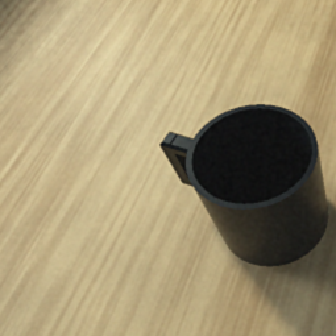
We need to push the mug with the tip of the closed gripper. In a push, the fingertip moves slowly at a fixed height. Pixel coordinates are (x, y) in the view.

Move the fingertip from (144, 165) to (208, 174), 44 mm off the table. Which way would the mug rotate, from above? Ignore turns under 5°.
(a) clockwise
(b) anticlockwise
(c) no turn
c
